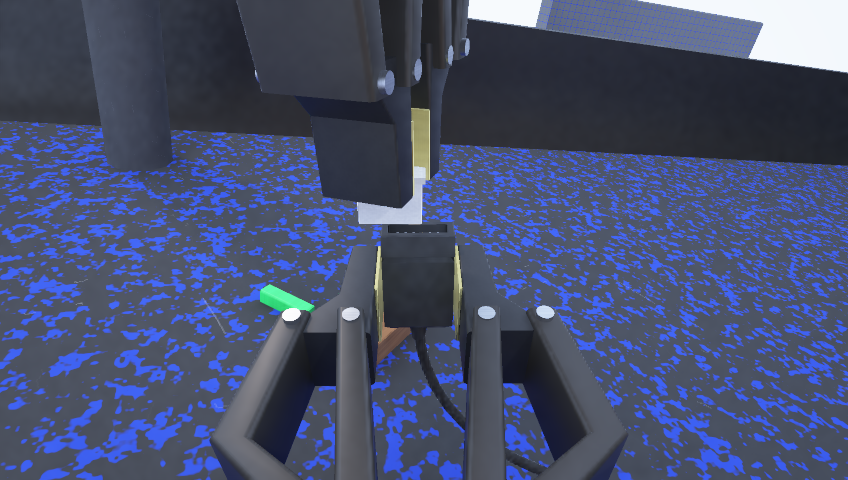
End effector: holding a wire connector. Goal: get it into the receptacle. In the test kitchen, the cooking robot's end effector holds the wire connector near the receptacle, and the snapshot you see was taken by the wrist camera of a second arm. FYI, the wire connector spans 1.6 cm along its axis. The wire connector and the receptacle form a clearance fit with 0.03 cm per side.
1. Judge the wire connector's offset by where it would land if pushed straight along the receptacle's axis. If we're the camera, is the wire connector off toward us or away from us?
toward us
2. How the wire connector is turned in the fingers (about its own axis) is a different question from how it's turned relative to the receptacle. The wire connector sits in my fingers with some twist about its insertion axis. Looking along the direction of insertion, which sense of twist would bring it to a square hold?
Clockwise
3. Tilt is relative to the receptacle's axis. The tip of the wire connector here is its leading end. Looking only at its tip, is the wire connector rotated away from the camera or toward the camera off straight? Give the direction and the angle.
Away from the camera, 13°
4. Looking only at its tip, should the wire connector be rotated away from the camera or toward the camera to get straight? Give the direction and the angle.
Toward the camera, 13°
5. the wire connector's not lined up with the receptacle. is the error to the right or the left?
to the left
